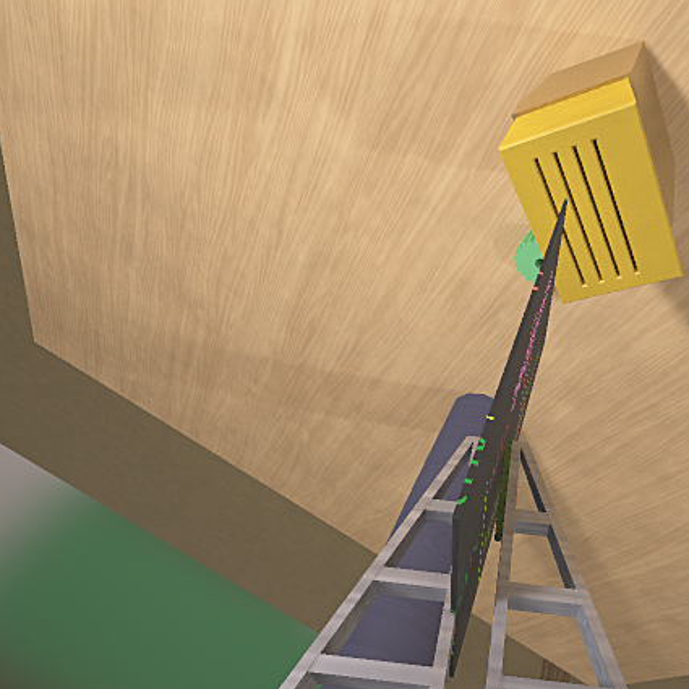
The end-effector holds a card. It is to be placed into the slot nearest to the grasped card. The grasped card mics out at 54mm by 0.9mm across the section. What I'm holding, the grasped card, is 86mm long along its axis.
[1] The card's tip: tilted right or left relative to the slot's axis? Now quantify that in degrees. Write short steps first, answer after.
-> Tip at (554, 276)
50 mm back along its center line: (513, 412)
If it were straight, that would be at (535, 408)
The difference has a component of 21.2 px left
At about 4.75 px/mm, that's 21.2 / 4.75 = 4.5 mm
Its rear end leans asin(4.5 / 50) = 5° that way, so its tip points right
So: 5° right

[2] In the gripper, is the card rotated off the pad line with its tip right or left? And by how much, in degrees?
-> 9° right

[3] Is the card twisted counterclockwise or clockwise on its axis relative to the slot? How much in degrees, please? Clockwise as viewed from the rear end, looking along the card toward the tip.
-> 27° clockwise

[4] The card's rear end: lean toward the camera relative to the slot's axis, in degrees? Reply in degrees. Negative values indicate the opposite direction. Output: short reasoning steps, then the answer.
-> Tip at (554, 276)
50 mm back along its center line: (513, 412)
If it were straight, that would be at (535, 408)
The difference has a component of 8.4 px away from the camera
At about 3.3 px/mm, that's 8.4 / 3.3 = 2.5 mm
Its rear end leans asin(2.5 / 50) = 3° that way, so its tip points toward the camera
So: -3

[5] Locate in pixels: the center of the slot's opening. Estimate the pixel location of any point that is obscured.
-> (561, 226)

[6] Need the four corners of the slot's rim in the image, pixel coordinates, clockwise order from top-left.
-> (535, 162), (538, 161), (585, 283), (581, 283)

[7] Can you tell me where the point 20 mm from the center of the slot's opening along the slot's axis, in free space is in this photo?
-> (557, 254)

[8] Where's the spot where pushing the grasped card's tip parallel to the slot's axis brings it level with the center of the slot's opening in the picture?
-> (561, 226)
